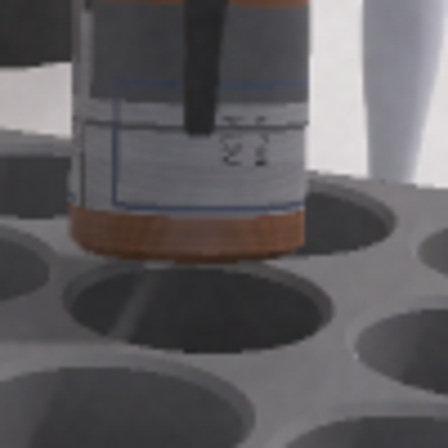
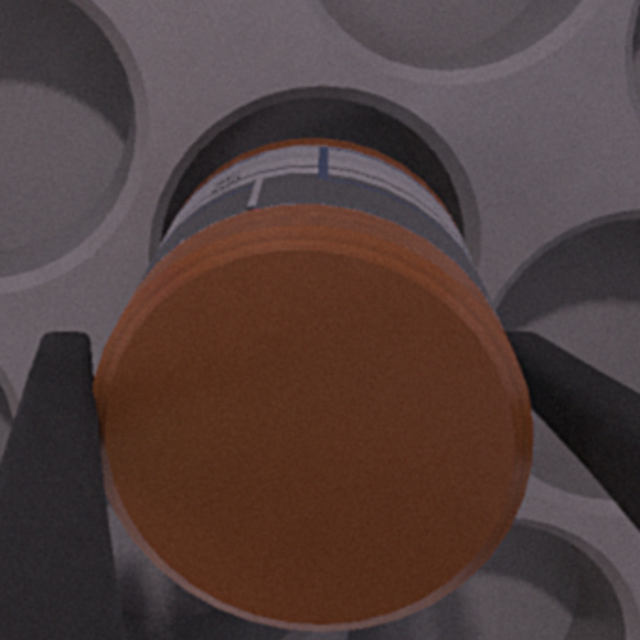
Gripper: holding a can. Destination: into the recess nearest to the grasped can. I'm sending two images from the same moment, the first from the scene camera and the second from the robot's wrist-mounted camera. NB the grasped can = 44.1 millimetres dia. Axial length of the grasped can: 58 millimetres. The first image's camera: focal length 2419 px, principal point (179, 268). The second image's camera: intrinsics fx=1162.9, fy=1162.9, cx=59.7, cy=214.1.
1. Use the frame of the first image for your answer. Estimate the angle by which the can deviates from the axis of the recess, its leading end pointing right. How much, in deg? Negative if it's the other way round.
1
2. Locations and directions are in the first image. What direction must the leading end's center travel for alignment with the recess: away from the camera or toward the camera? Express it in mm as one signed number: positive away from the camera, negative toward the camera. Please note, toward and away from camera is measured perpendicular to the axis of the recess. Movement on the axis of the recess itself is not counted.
-2.3
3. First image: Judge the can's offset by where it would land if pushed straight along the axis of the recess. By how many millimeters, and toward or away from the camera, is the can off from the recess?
2.3 mm away from the camera.
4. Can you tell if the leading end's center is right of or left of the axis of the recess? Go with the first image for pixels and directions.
left
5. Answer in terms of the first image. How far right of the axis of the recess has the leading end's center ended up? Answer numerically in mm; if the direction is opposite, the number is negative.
-2.6
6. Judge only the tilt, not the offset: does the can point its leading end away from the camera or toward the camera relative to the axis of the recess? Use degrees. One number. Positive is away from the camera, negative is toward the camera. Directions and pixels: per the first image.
-13
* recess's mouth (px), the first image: (197, 301)
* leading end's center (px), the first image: (186, 249)
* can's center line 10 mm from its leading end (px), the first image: (188, 196)
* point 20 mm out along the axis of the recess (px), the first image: (202, 201)
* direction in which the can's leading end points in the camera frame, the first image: [-0.03, 0.99, 0.14]
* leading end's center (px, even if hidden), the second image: (310, 283)
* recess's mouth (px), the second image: (314, 252)
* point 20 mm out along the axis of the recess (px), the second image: (345, 288)
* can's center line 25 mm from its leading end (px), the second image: (307, 338)
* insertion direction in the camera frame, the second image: [0.00, -0.22, 0.98]
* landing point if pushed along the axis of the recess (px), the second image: (298, 267)
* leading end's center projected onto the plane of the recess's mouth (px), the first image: (184, 296)
